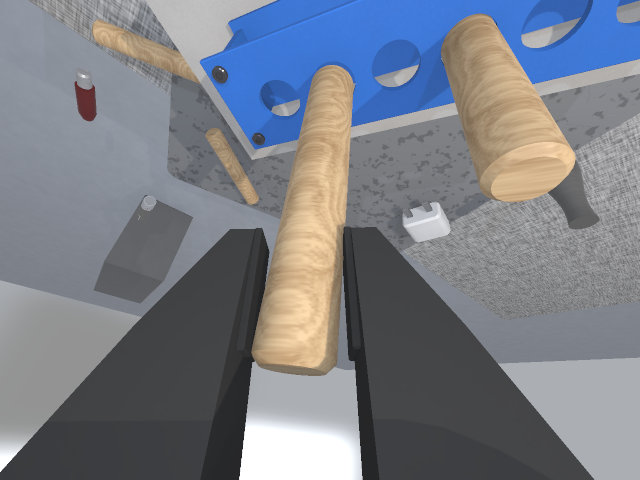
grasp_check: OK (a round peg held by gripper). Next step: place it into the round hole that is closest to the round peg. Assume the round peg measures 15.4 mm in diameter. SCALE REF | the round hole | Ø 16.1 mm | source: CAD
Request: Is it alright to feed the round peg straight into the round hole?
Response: Yes. It's lined up and straight, so slide it straight in.

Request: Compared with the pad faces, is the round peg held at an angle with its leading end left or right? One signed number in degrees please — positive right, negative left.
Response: 6
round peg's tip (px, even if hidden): [332, 85]
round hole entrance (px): [333, 85]
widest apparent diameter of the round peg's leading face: 34 px
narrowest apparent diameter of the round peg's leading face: 32 px
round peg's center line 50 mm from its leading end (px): [318, 184]
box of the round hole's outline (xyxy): [311, 61, 355, 106]
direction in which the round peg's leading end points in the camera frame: [0.10, -0.83, 0.54]
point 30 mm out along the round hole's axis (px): [325, 136]

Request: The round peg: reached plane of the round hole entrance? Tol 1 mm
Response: yes
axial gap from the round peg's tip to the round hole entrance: 0.2 mm
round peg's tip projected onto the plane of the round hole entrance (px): [332, 85]
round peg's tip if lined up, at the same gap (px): [333, 85]
